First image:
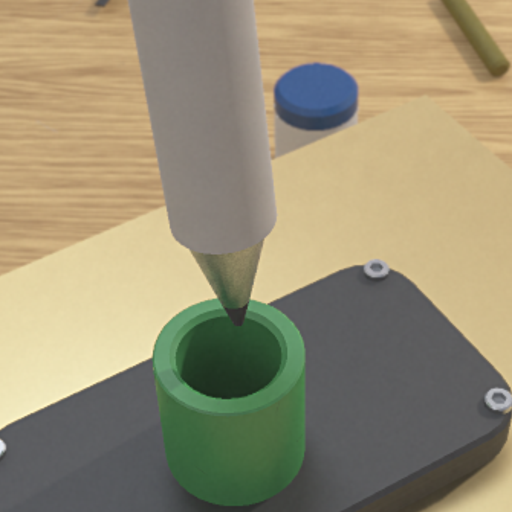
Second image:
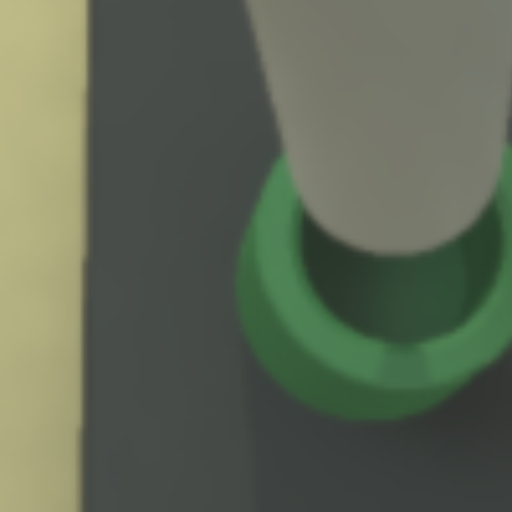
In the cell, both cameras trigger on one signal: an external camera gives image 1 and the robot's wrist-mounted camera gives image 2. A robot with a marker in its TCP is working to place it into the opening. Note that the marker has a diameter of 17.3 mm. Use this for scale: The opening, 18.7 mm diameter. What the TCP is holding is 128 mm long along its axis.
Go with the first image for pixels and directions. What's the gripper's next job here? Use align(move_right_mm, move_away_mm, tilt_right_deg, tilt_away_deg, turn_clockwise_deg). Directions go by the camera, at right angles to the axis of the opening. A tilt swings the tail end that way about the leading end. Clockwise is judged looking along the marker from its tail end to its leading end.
align(-2.1, -2.3, 4, -6, 0)

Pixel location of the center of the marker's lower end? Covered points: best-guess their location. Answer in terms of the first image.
[238, 322]

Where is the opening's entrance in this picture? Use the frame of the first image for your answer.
[228, 352]

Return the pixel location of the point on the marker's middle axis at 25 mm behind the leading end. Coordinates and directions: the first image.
[221, 209]

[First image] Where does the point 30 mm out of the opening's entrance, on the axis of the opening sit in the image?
[219, 232]

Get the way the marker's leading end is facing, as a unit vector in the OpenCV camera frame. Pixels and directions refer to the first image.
[0.14, 0.76, 0.64]

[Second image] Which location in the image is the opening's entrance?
[403, 239]

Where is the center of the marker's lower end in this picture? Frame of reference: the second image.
[397, 196]

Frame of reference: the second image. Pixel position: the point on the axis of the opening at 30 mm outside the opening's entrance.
[449, 178]

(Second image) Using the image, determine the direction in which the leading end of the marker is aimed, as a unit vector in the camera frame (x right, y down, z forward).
[0.04, 0.29, 0.95]

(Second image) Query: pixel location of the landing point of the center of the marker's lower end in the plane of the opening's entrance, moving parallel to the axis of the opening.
[391, 206]

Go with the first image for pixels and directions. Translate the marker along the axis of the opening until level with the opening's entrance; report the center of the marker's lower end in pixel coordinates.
[239, 341]
